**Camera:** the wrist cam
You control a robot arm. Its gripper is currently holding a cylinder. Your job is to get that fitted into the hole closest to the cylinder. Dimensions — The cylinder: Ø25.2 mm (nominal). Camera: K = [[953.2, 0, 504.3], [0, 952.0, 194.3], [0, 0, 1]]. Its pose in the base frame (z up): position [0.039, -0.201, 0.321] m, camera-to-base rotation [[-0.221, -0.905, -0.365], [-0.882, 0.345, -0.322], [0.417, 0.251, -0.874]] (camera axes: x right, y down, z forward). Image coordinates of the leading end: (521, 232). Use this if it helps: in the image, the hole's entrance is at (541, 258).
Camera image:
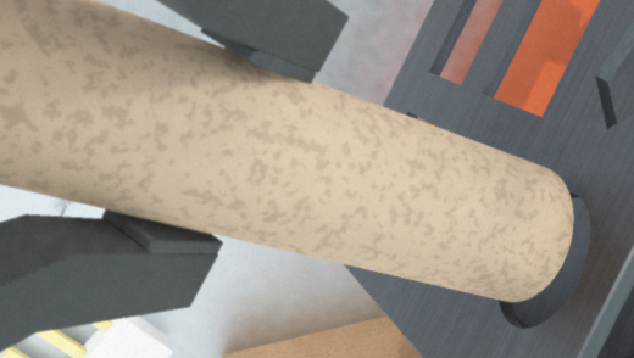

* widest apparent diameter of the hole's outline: 145 px
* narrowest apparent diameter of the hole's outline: 78 px
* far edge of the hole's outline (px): (508, 243)
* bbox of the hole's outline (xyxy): [498, 191, 590, 328]
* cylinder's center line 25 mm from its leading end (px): (413, 200)
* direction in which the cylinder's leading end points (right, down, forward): [0.72, 0.24, 0.66]
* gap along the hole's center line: 3.0 mm
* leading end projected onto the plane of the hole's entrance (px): (534, 238)
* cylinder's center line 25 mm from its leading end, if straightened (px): (404, 180)

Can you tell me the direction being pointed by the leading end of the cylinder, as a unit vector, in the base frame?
[-0.61, -0.76, -0.21]

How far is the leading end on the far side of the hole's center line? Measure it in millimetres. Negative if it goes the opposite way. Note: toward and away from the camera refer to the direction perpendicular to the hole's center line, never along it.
5.0

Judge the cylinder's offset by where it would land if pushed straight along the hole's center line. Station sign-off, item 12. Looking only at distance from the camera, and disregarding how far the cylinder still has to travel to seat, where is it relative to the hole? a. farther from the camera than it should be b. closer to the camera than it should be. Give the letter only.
a

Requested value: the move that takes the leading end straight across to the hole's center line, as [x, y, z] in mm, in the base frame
[-1.6, 1.5, 5.3]

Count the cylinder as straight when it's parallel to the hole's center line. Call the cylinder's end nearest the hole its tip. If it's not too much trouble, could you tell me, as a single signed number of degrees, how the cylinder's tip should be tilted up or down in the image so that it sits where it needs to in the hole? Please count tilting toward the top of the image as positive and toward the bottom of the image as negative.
-6°

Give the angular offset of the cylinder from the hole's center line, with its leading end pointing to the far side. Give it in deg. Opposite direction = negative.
12

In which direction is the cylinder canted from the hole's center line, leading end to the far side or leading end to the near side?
far side
